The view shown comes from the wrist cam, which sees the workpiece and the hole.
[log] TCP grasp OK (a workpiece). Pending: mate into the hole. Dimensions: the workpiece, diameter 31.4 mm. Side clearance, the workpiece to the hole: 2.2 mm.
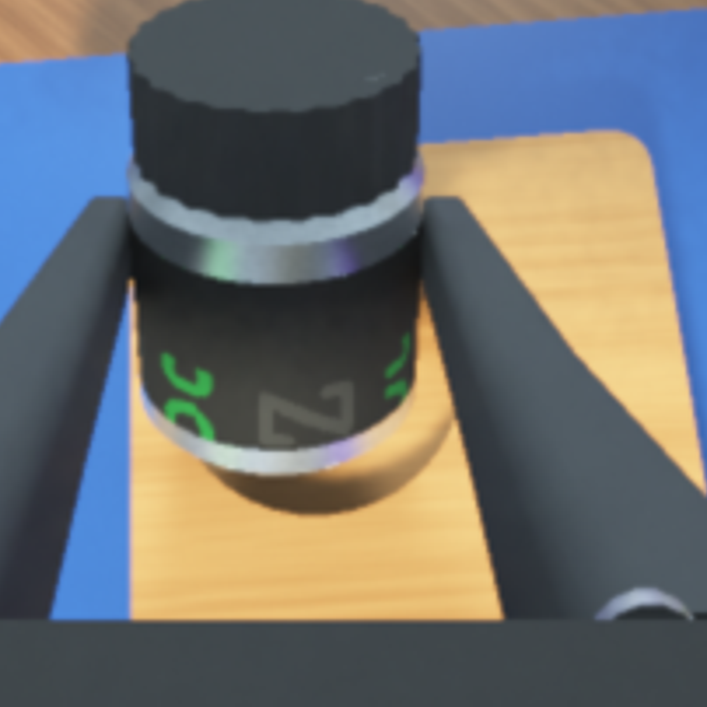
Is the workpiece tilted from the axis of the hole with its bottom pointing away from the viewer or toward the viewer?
toward
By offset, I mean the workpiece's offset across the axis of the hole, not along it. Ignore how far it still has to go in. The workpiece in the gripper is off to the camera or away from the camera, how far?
To the camera, 5.8 mm.
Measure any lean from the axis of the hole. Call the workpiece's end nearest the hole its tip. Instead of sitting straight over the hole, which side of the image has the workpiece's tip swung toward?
Left
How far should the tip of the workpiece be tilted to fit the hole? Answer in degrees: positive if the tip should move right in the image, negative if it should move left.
+10°
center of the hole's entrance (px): (316, 372)
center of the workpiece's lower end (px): (278, 395)
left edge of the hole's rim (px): (174, 402)
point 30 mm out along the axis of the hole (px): (299, 278)
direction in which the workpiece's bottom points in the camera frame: [0.01, 0.87, 0.49]
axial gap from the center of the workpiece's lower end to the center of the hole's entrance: 11.3 mm
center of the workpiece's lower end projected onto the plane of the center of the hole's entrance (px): (285, 425)
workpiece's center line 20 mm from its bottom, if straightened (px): (262, 334)
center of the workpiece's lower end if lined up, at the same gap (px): (310, 339)
